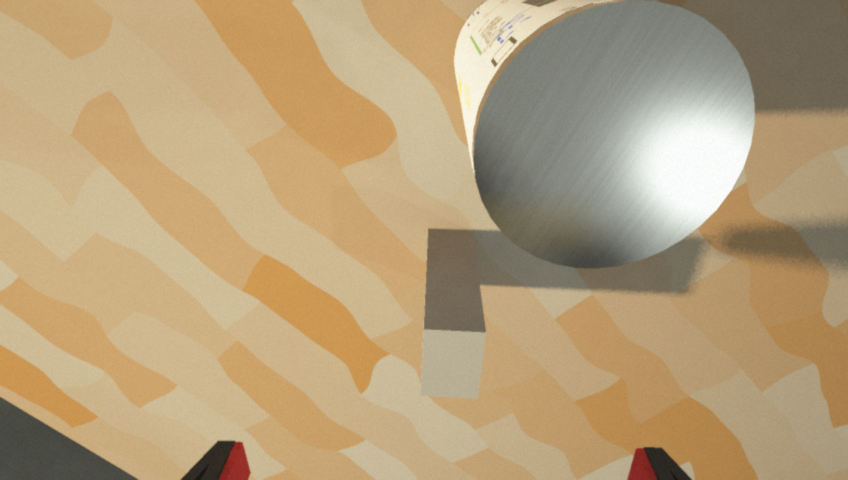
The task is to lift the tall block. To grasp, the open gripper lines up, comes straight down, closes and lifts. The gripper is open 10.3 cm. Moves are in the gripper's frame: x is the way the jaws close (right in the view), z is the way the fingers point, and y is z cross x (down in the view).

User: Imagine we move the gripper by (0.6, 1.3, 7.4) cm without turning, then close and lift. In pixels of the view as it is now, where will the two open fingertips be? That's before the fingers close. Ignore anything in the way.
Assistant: (327, 326) and (576, 328)

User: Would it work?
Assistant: Yes.

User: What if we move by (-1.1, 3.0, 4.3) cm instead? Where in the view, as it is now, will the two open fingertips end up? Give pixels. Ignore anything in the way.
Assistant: (273, 412) and (546, 416)

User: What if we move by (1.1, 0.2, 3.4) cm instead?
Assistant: (316, 375) and (627, 378)
